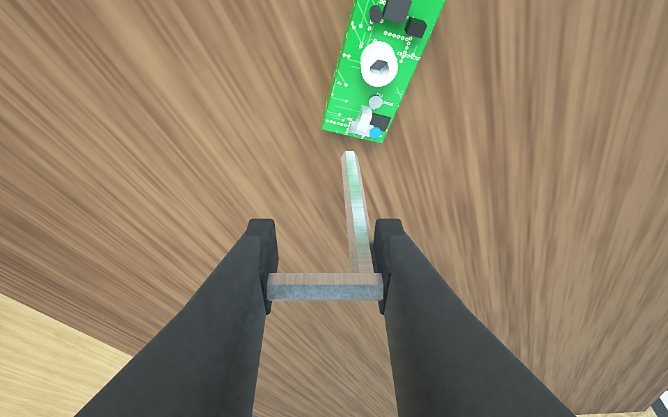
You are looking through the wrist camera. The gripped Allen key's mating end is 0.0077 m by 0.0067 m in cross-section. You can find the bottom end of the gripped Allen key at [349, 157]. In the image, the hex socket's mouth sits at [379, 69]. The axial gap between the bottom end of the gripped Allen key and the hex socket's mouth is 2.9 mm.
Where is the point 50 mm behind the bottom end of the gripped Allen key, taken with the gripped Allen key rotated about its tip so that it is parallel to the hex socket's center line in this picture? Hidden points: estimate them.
[352, 243]
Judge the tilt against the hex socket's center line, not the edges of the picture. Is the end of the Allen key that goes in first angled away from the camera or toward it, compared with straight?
away
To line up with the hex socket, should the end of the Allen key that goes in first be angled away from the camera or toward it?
toward
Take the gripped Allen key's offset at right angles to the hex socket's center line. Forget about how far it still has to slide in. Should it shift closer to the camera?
Yes
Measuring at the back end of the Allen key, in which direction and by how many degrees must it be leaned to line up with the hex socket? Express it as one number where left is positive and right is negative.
+3°
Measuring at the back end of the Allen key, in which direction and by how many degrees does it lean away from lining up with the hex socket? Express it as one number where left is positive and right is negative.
-3°
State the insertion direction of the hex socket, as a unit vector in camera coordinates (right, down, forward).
[0.04, -0.70, 0.72]
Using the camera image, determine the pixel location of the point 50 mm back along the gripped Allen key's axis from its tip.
[358, 228]
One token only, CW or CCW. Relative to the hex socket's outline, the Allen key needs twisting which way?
CW
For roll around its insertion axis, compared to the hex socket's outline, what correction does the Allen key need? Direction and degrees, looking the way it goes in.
Clockwise 14°
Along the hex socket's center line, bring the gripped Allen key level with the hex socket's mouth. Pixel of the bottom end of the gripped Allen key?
[349, 153]
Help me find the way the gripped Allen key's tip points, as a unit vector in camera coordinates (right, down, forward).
[0.00, -0.58, 0.81]
